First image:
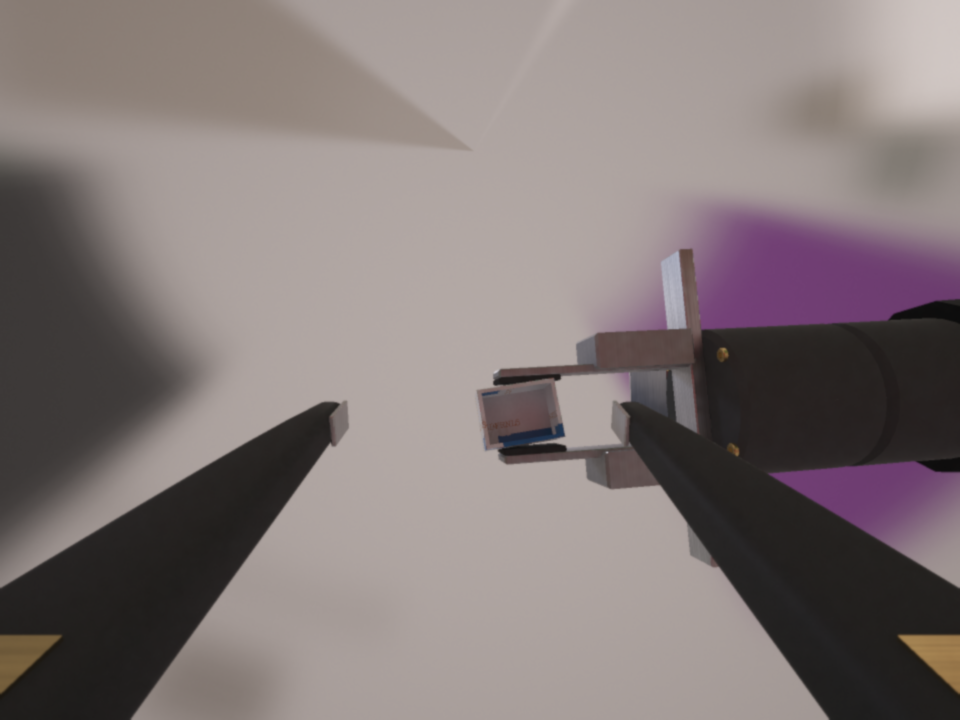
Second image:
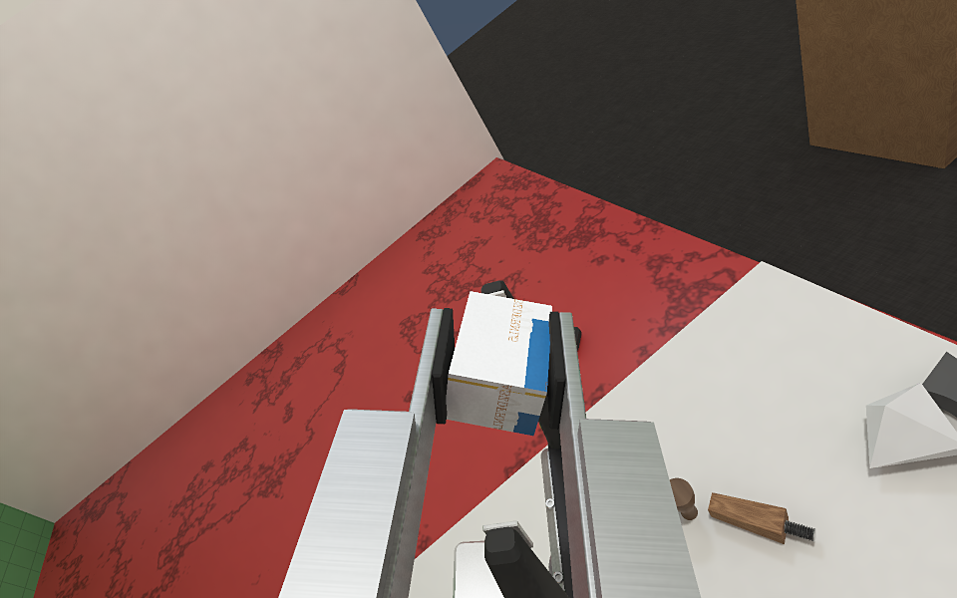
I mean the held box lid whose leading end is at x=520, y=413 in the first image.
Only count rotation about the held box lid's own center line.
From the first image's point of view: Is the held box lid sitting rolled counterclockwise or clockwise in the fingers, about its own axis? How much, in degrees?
5 deg counterclockwise

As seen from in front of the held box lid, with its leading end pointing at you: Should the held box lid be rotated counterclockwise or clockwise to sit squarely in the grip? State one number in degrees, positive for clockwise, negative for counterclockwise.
5

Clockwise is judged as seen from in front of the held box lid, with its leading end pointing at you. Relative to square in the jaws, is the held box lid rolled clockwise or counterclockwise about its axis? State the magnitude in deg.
5 deg counterclockwise

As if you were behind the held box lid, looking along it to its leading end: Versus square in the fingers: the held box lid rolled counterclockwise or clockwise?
clockwise

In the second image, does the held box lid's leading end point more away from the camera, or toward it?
away
